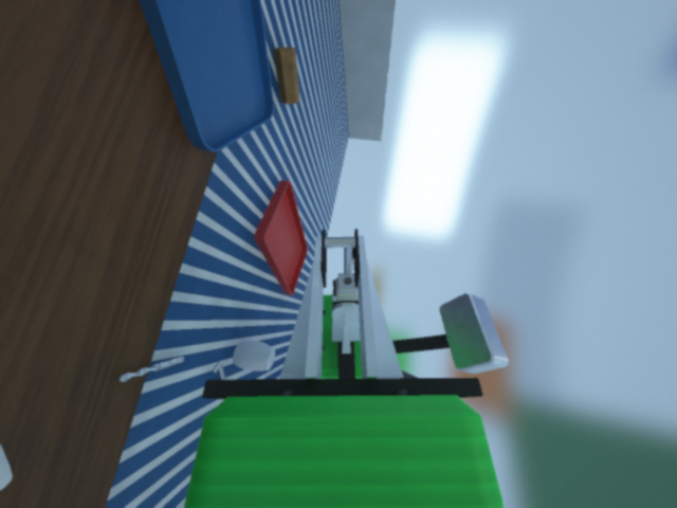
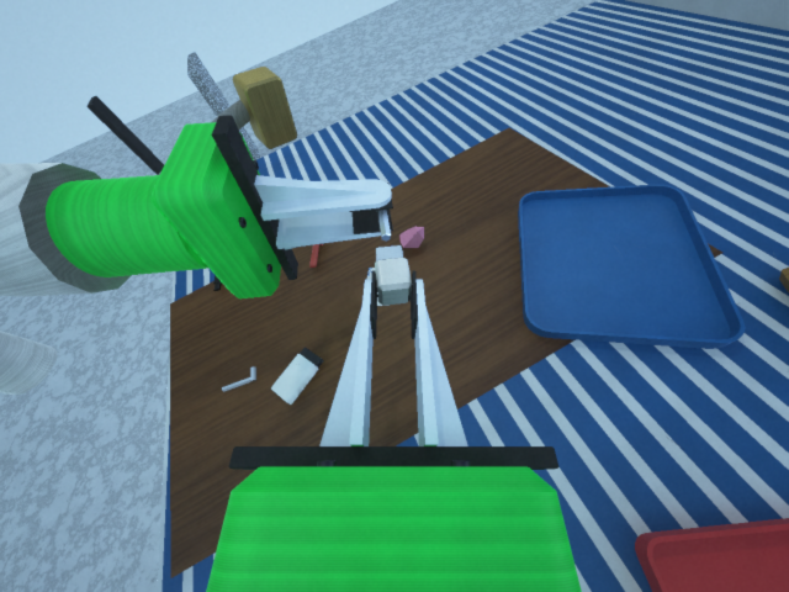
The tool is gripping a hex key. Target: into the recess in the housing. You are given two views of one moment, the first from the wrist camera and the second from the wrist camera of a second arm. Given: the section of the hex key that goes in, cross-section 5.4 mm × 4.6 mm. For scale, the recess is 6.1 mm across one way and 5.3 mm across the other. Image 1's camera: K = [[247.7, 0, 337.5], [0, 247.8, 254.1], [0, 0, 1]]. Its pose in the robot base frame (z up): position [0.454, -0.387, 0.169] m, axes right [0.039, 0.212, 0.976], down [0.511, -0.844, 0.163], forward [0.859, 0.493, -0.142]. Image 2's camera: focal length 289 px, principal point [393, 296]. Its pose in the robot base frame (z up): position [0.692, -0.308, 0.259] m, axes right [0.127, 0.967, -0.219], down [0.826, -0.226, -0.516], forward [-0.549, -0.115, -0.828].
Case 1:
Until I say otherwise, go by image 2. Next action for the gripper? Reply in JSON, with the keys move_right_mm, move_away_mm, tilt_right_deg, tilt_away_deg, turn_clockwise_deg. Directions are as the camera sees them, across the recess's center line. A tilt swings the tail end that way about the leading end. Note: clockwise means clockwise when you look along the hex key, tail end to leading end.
{"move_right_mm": -0.2, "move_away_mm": 0.0, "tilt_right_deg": 0, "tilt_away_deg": 0, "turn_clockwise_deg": 0}

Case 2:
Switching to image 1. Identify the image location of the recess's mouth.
[347, 280]

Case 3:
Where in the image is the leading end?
[347, 273]

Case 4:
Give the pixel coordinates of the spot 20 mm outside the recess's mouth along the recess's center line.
[348, 266]

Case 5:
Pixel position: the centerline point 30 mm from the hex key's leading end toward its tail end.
[349, 246]

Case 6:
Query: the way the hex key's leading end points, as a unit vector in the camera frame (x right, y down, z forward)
[0.01, 0.51, 0.86]

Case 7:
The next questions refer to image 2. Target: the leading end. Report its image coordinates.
[386, 237]

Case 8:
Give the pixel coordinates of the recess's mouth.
[388, 254]

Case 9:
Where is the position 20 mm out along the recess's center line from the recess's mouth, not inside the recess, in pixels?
[383, 225]

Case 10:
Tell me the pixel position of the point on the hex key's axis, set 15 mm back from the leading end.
[382, 216]

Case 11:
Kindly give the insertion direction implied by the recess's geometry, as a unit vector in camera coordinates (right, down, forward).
[0.13, 0.84, -0.53]

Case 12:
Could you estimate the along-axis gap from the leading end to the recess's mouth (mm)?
11.1 mm

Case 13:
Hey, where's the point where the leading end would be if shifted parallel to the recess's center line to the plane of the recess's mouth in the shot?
[389, 254]

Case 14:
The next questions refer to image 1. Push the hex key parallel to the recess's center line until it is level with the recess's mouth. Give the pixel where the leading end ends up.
[347, 280]
